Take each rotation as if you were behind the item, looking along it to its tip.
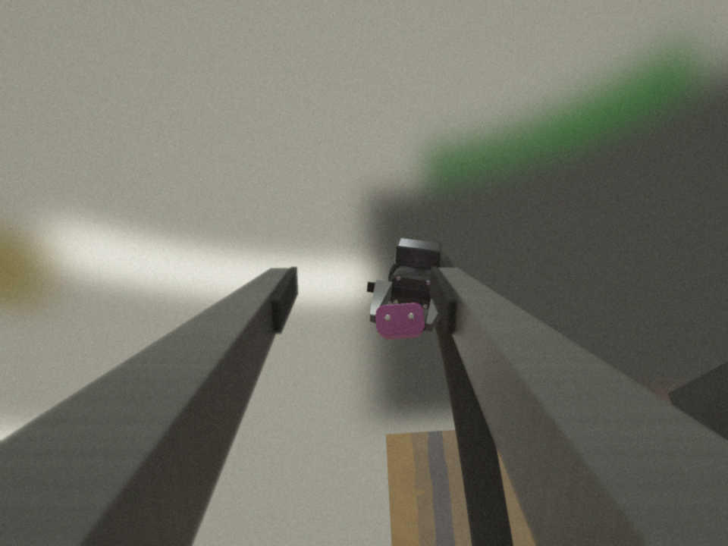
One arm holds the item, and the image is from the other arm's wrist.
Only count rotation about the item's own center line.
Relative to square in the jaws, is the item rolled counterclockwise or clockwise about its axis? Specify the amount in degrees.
13.3 deg clockwise
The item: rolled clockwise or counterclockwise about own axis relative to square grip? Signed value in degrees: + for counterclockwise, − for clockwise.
-13.3
